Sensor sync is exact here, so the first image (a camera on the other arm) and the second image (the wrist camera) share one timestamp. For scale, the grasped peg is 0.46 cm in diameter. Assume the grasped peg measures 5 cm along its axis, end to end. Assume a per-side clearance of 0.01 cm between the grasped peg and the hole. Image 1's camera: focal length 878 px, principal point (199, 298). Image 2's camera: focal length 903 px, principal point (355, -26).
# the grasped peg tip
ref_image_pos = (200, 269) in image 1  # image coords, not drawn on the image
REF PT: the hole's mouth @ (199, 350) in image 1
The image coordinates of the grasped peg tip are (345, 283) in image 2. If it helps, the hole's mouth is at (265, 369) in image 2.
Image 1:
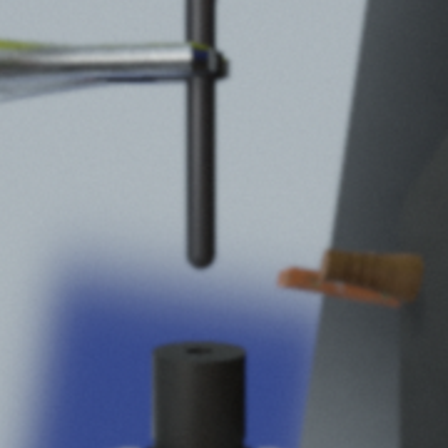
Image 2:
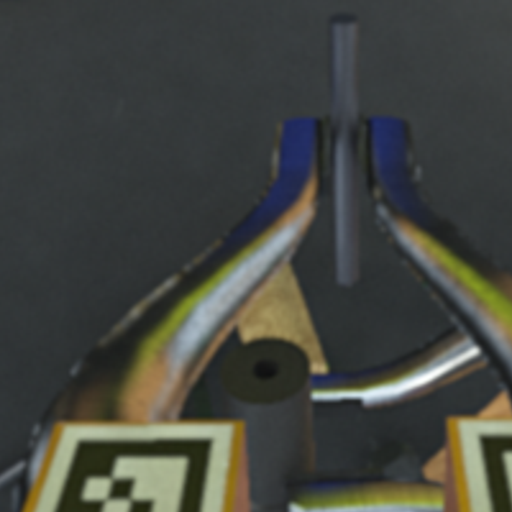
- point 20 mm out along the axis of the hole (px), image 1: (199, 231)
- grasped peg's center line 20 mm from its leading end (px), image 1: (200, 132)
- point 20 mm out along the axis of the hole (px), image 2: (261, 275)
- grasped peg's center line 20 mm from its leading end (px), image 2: (344, 184)
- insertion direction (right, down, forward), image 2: [0.00, 0.94, 0.34]
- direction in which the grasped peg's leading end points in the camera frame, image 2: [0.00, 0.94, 0.34]
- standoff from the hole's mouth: 15.5 mm
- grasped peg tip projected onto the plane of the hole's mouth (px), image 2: (345, 355)
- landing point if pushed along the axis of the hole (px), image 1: (200, 371)
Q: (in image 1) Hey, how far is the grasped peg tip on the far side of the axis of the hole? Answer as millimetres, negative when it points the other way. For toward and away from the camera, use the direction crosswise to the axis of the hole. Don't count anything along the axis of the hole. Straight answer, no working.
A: -14.3
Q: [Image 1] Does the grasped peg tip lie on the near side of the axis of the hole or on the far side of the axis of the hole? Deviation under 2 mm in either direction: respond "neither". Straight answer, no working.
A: near side
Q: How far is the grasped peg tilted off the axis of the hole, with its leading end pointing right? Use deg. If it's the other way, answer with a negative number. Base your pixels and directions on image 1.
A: 0
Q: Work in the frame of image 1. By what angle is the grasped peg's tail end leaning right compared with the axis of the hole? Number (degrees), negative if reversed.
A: 0
